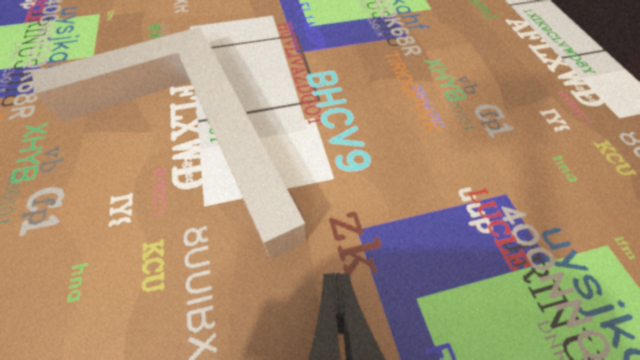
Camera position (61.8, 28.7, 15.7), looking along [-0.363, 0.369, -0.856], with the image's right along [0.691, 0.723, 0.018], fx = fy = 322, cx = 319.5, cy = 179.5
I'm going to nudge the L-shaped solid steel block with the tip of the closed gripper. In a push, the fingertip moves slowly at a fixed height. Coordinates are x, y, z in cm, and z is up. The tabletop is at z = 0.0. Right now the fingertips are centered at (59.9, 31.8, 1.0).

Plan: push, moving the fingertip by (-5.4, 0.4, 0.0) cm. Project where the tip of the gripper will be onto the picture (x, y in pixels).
(265, 198)

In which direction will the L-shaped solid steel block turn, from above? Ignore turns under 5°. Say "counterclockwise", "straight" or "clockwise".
straight
